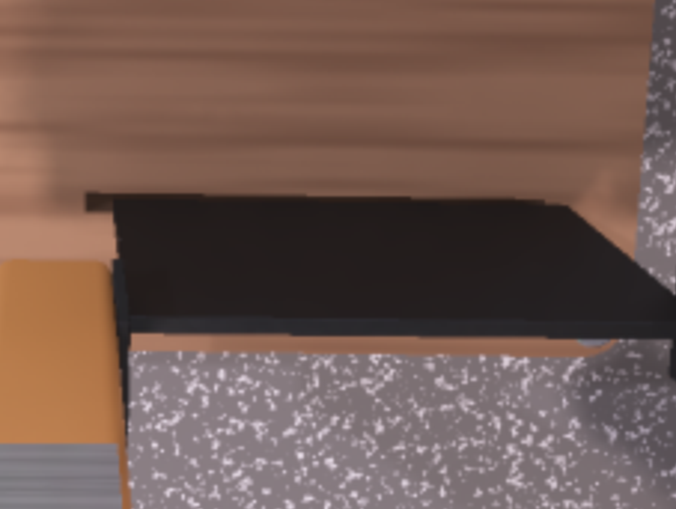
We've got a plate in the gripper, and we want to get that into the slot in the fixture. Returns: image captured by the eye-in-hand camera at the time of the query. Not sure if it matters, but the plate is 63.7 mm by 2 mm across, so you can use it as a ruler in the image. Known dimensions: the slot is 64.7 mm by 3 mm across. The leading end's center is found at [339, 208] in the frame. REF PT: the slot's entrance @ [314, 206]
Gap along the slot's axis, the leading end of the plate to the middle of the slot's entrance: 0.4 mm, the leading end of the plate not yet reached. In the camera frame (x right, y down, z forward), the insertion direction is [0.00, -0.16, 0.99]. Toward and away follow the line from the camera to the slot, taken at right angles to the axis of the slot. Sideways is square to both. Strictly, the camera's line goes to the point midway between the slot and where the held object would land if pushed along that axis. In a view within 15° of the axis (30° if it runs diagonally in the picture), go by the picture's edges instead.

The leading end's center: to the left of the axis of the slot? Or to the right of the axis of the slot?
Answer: right
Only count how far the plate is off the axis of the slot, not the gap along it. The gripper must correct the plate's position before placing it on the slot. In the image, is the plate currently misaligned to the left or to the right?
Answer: To the right
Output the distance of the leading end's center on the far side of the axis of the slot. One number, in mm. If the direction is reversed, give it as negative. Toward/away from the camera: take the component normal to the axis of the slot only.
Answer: +2.0
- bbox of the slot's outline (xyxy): [84, 192, 544, 219]
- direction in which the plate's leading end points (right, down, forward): [0.00, -0.16, 0.99]
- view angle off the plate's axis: 19 degrees
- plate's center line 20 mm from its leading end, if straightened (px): [367, 252]
